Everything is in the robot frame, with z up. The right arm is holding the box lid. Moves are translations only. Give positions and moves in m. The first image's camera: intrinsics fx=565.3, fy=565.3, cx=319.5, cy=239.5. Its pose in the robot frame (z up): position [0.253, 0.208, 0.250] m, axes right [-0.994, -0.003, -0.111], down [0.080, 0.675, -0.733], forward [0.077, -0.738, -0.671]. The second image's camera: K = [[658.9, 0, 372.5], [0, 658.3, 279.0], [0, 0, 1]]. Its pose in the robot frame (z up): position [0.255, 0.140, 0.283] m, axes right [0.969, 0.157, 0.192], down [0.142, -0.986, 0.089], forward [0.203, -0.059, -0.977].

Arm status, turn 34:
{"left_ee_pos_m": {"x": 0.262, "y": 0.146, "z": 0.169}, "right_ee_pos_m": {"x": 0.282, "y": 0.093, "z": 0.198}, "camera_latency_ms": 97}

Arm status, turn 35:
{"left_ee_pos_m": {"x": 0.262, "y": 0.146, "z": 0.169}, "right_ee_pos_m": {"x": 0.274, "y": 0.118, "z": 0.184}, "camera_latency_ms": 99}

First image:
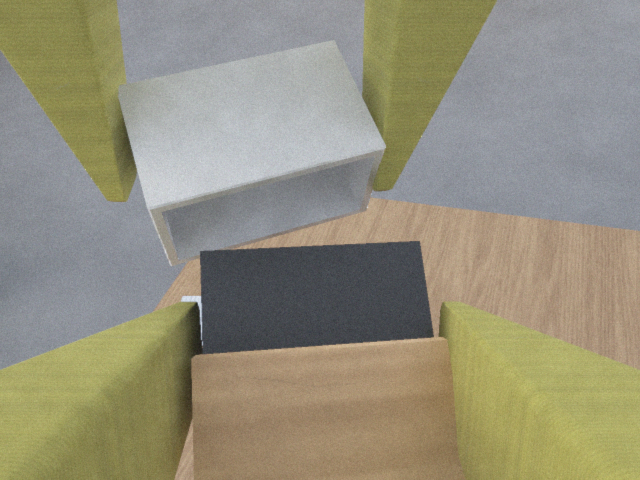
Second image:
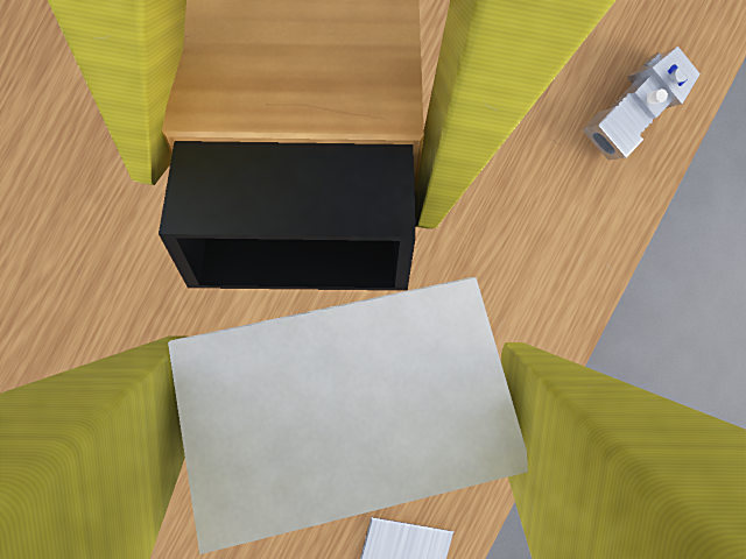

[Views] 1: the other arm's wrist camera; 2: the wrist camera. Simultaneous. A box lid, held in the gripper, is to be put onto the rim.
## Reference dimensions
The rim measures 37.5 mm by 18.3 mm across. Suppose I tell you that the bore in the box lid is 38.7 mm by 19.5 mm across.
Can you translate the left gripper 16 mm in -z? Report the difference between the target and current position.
{"x": 0.000, "y": 0.000, "z": -0.016}
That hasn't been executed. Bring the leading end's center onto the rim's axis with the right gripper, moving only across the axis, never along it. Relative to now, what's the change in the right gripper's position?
{"x": -0.006, "y": 0.000, "z": 0.000}
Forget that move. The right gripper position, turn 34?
{"x": 0.282, "y": 0.093, "z": 0.198}
